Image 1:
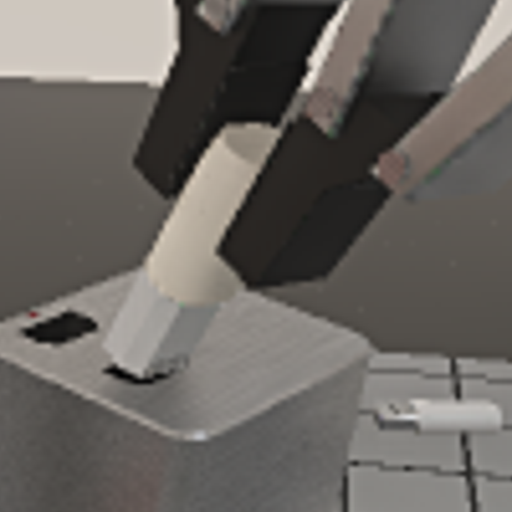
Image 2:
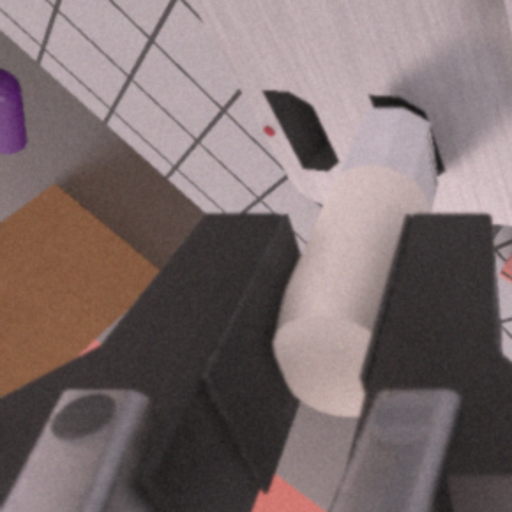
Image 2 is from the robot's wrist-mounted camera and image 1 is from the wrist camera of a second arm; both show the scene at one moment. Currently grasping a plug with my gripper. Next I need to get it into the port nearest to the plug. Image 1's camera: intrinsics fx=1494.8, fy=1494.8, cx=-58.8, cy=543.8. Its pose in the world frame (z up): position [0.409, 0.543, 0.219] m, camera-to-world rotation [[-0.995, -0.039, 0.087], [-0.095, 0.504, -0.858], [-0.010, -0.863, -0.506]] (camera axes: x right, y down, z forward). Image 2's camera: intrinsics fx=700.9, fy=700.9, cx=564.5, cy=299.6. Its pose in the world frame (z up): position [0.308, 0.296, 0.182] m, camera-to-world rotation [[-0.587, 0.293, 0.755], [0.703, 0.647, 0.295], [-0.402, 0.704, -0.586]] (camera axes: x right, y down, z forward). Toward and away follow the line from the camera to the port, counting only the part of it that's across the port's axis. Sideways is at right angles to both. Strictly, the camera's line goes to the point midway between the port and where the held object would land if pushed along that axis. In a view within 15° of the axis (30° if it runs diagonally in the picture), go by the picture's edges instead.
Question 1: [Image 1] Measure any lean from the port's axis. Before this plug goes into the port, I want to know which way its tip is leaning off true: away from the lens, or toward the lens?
Away from the lens

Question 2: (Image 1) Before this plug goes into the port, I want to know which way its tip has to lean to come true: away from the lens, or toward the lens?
Toward the lens

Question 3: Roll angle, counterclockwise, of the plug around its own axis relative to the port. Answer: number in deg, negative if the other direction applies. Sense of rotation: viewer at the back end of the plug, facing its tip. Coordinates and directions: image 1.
-9

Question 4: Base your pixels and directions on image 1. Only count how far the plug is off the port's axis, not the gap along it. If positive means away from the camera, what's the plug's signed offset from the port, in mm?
-0.7 mm

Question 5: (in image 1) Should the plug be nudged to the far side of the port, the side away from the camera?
Yes

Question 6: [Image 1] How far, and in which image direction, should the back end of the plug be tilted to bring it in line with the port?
19° to the left

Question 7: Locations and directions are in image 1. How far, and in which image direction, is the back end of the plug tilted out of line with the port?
19° to the right
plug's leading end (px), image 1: (146, 357)
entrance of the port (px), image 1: (148, 367)
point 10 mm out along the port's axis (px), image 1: (155, 315)
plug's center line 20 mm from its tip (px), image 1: (196, 269)
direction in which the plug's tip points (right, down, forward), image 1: [-0.33, 0.66, 0.68]
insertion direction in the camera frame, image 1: [-0.04, 0.84, 0.55]
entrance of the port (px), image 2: (410, 140)
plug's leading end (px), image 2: (405, 153)
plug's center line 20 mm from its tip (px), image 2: (380, 231)
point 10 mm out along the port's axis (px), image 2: (378, 179)
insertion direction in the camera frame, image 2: [0.34, -0.72, 0.61]
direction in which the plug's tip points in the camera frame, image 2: [0.00, -0.68, 0.74]
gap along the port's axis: 2.1 mm
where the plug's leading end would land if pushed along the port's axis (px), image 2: (412, 145)
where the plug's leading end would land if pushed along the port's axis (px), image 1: (145, 368)
